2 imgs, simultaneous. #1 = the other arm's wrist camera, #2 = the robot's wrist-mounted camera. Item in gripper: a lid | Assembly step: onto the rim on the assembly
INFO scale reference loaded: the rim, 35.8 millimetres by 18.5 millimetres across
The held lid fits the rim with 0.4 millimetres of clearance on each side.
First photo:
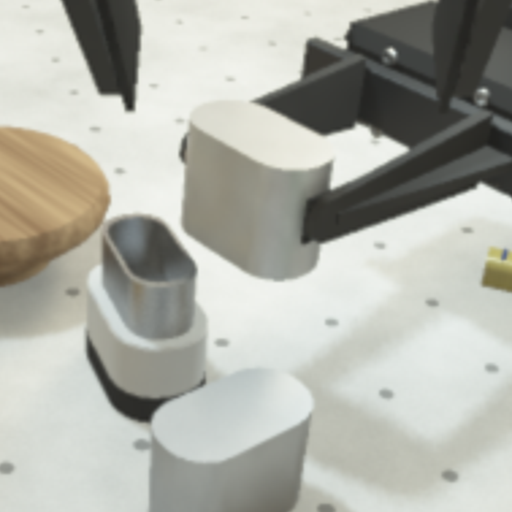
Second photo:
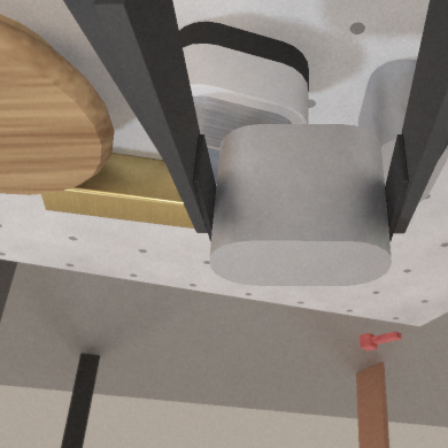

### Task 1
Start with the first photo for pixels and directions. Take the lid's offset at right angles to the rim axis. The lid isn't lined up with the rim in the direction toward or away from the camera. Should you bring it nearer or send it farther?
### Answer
Farther
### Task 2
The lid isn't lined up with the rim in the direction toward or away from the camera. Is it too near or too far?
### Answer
Too near
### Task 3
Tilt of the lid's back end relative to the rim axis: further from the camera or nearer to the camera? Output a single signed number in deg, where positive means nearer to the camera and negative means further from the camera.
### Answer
0
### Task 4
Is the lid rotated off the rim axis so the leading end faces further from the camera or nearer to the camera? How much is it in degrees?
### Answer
0°
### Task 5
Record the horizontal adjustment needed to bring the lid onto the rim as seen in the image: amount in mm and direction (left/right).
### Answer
25.3 mm left
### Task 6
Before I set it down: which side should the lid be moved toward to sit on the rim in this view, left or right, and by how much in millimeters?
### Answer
Left, 25.3 millimeters
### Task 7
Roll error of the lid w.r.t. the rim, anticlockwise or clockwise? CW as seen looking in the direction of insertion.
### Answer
Anticlockwise
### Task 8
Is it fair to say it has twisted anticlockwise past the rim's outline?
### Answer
Yes
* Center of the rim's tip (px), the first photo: [148, 248]
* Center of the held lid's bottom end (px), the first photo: [248, 241]
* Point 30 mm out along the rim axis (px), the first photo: [153, 145]
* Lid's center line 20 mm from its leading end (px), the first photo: [256, 172]
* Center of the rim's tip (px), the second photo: [231, 170]
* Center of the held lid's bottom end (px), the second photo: [300, 153]
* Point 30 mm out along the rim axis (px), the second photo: [222, 268]
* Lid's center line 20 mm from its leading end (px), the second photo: [300, 222]
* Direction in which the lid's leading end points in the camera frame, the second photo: [0.01, -0.86, 0.51]
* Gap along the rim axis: 5.8 mm
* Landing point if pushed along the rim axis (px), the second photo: [300, 134]
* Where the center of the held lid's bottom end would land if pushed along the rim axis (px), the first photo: [246, 260]
